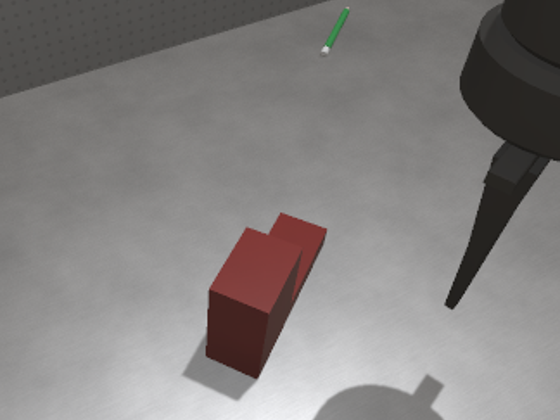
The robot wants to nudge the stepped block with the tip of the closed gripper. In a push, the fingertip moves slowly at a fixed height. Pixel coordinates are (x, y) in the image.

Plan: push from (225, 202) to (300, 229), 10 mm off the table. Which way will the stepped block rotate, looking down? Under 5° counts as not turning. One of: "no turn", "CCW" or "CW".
CW
